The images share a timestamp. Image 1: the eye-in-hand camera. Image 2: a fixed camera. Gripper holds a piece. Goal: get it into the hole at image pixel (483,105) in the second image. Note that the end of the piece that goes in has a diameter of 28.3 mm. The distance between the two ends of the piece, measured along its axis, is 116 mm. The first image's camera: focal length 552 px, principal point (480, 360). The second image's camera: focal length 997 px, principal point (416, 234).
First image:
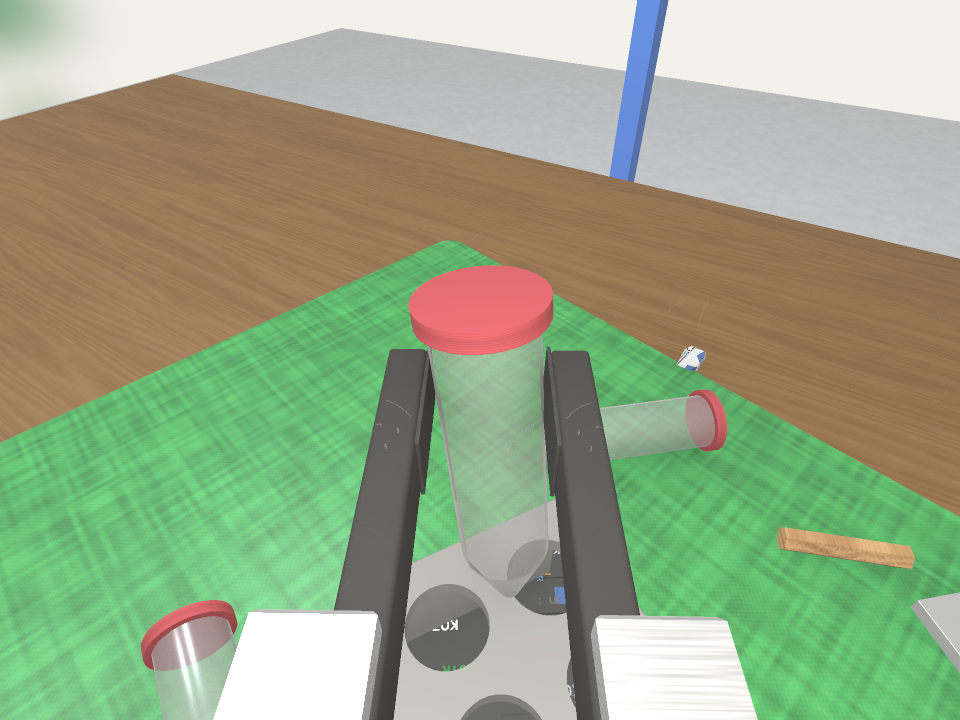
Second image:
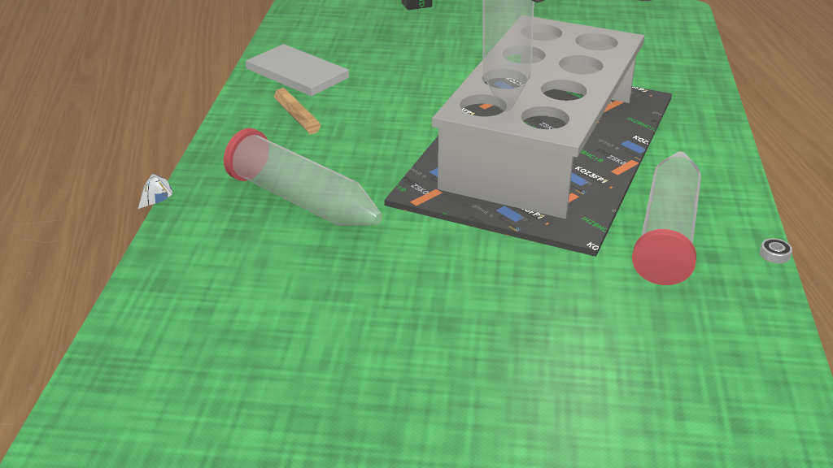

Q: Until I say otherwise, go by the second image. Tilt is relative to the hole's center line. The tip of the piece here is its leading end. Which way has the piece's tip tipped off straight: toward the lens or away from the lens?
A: Away from the lens, by 9°.

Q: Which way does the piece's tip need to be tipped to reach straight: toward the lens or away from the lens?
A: Toward the lens, by 9°.

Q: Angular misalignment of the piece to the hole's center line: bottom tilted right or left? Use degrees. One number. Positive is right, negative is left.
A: 2

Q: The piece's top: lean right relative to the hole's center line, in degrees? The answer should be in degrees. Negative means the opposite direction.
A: -2

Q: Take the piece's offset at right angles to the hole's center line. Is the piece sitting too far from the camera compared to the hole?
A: No

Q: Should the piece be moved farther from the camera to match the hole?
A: Yes
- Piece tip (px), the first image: (509, 588)
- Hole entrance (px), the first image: (546, 575)
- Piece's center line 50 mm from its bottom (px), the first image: (499, 489)
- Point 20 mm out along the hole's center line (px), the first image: (551, 546)
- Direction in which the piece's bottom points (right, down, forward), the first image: [0.09, 0.83, 0.56]
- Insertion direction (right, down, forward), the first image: [0.00, 0.75, 0.67]
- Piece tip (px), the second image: (506, 107)
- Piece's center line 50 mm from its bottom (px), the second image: (507, 37)
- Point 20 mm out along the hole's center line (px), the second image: (484, 75)
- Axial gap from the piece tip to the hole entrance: 2 mm
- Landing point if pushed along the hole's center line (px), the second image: (506, 110)
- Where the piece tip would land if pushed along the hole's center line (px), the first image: (509, 591)

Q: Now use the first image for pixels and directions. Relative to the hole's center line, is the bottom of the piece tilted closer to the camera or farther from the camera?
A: Closer

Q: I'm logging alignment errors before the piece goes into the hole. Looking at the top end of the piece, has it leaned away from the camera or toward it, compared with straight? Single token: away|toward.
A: away

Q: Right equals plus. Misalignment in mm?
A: -13 mm
